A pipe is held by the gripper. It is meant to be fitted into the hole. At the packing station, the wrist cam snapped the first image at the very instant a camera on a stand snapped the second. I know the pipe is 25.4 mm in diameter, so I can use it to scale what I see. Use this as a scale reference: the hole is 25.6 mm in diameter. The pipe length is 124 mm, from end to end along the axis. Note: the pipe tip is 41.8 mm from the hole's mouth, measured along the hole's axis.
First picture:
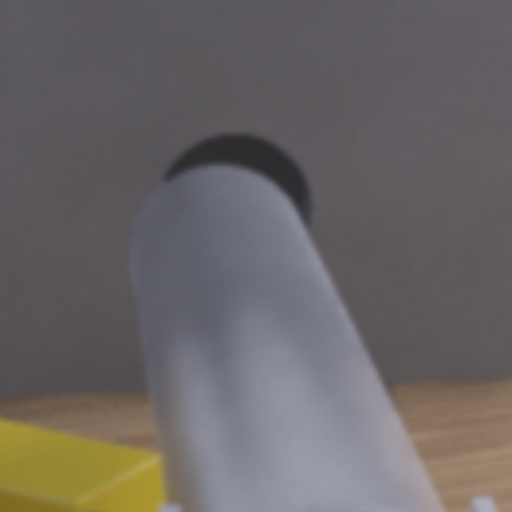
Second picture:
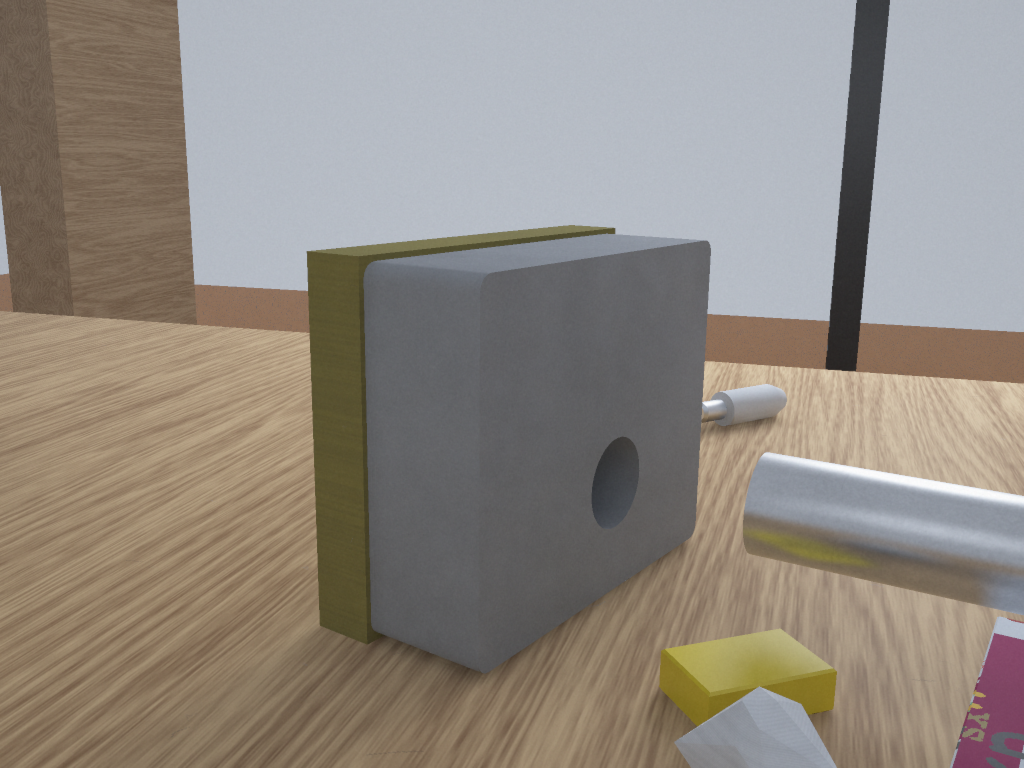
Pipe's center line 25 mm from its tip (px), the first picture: (233, 301)
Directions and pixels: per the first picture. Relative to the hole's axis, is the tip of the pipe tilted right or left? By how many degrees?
5 degrees left
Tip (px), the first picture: (217, 251)
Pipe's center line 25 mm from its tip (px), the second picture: (864, 523)
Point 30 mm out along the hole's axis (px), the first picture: (233, 257)
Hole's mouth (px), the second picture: (616, 482)
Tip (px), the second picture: (759, 503)
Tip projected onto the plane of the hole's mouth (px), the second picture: (612, 470)
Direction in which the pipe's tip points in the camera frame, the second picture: [-0.86, -0.14, 0.49]
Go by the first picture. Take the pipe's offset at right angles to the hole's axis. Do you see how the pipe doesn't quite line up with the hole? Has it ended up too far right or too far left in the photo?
It's ended up too far left.
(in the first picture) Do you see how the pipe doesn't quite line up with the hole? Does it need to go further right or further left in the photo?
It needs to go further right.
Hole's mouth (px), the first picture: (234, 209)
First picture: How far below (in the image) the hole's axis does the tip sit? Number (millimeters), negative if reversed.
-4
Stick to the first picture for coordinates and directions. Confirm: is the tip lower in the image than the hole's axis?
No
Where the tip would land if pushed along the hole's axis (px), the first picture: (220, 185)
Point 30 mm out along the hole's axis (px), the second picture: (718, 506)
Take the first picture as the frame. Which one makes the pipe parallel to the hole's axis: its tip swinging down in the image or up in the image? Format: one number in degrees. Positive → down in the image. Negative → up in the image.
0
